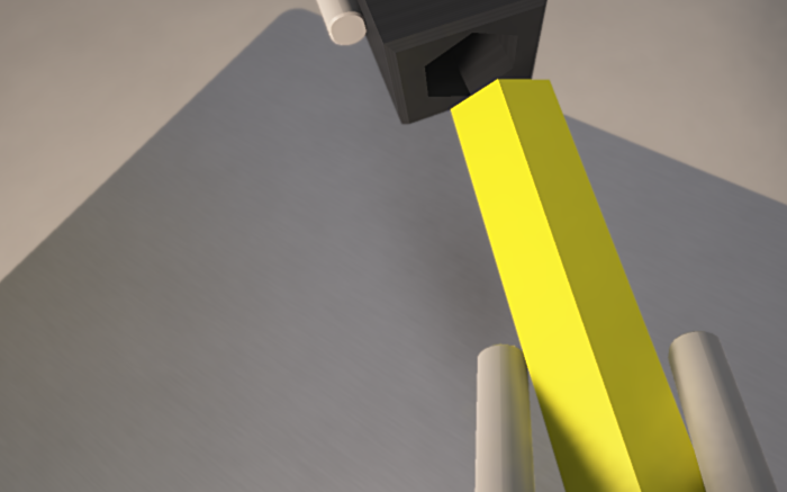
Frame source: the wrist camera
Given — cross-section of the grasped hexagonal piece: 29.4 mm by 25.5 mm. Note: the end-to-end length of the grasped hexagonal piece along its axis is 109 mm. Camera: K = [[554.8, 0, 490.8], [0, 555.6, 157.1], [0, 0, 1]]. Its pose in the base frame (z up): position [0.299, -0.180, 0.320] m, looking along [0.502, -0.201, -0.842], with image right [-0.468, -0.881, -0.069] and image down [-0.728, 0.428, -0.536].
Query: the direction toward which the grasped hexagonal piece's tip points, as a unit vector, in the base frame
[0.96, -0.20, 0.17]

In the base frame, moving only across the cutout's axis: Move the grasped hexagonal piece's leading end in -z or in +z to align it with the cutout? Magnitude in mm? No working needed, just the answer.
-z, 0.7 mm

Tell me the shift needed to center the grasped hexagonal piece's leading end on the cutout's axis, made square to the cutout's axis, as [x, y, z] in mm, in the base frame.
[0.3, 2.4, -0.7]

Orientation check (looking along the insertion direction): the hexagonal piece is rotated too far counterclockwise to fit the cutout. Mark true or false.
True

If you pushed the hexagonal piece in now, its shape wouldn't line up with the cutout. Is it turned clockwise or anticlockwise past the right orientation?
It's turned anticlockwise past it.

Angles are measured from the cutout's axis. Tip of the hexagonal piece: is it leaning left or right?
Right.

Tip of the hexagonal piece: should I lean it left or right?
Left.

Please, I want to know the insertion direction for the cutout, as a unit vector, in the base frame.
[0.98, -0.09, 0.17]

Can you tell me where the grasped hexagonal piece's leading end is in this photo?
(502, 107)

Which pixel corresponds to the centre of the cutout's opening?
(471, 67)

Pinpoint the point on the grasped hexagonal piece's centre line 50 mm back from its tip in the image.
(567, 297)

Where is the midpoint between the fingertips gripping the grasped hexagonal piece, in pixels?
(596, 355)

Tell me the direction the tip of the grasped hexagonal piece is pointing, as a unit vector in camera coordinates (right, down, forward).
[-0.28, -0.88, 0.38]

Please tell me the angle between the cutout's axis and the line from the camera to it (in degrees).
59.1 degrees

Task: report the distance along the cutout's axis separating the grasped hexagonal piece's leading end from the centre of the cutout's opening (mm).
15.0 mm

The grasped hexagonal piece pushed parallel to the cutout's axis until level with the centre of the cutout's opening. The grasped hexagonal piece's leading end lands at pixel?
(479, 62)

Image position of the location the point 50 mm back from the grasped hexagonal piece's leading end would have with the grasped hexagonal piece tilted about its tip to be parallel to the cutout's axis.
(591, 288)
